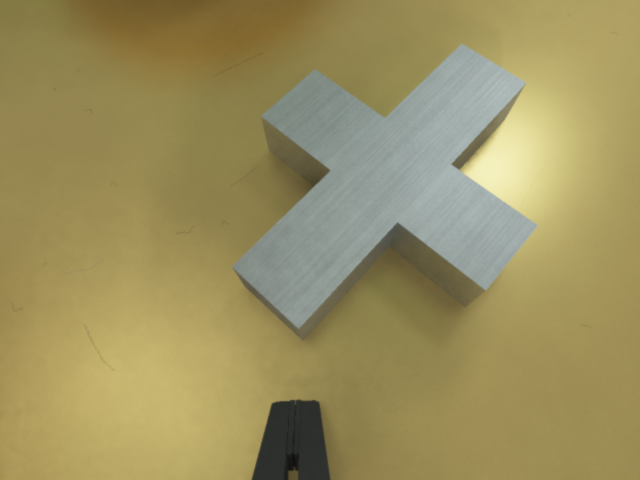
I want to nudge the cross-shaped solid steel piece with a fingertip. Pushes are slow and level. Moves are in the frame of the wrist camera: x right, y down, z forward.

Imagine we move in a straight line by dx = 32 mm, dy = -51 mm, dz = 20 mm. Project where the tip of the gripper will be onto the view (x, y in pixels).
(394, 232)

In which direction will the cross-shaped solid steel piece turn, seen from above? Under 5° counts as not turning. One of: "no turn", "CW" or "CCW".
no turn
